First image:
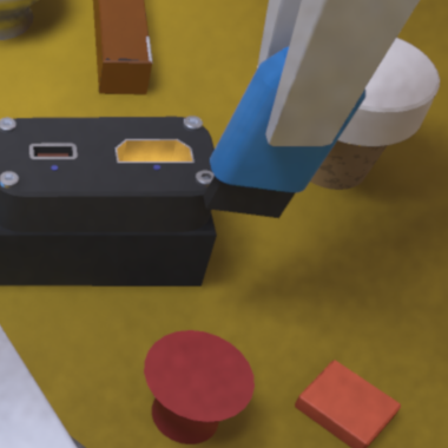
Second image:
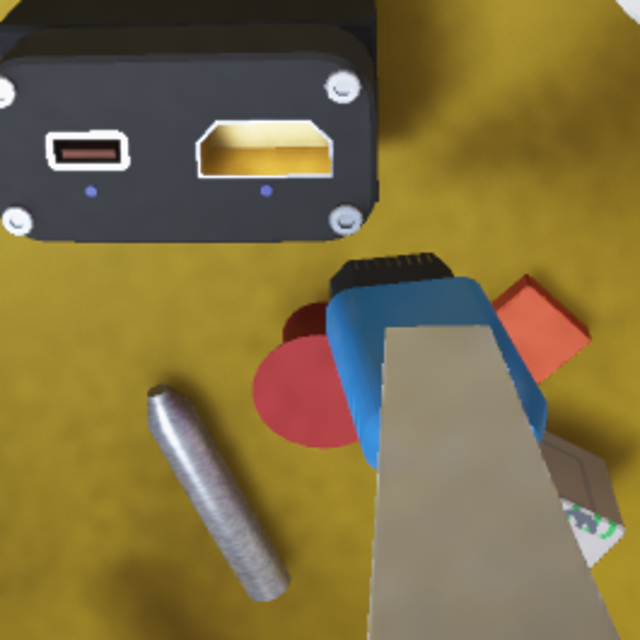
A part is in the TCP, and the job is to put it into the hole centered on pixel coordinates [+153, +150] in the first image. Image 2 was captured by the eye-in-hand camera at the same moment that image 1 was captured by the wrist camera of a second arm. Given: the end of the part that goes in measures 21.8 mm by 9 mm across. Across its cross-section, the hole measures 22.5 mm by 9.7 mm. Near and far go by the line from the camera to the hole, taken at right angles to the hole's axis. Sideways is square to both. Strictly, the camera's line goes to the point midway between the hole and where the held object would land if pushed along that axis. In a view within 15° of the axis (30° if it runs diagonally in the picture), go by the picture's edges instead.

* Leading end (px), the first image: [239, 202]
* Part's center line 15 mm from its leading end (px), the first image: [260, 167]
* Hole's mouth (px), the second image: [264, 149]
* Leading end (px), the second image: [390, 277]
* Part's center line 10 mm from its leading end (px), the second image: [402, 305]
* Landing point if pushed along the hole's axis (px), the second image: [389, 271]
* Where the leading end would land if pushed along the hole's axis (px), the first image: [237, 207]
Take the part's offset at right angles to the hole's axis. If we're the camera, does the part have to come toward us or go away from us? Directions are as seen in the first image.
away from us
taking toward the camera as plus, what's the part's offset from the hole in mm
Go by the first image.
+16 mm
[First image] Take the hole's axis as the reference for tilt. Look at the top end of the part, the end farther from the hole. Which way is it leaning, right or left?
Right
